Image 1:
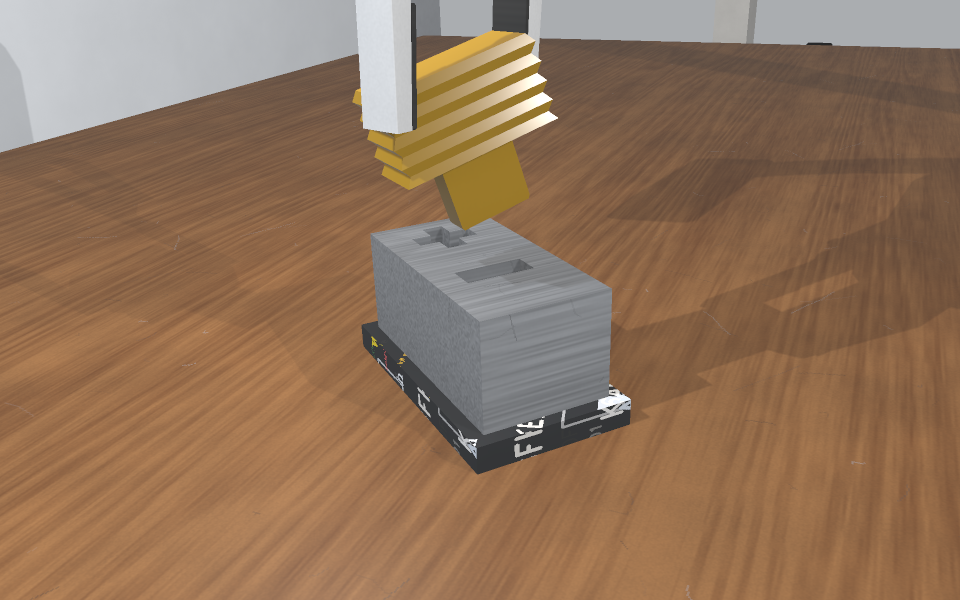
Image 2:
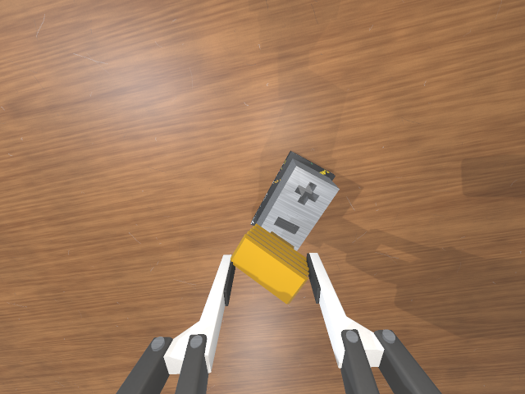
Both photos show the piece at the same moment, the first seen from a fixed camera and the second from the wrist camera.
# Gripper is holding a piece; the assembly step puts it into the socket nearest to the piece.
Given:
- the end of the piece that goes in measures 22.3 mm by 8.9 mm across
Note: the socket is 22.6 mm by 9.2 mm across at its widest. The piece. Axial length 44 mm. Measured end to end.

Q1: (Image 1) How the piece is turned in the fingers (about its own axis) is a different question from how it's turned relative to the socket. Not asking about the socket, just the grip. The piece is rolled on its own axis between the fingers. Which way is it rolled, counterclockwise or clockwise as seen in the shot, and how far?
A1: Clockwise, 32°

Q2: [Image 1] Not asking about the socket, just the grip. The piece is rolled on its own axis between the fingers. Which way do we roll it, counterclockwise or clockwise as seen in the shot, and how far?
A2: Counterclockwise, 32°

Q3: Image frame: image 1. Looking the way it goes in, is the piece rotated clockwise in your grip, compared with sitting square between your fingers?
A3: Yes

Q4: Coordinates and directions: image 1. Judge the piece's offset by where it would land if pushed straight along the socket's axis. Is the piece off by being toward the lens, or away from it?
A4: Toward the lens, 7.4 mm.

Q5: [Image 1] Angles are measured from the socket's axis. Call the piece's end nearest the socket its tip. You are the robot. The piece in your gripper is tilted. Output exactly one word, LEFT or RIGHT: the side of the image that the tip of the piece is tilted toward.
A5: RIGHT

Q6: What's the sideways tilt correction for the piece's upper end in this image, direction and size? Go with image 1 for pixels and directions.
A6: Right, 16°

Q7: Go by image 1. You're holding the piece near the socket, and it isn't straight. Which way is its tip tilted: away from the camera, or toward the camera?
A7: away
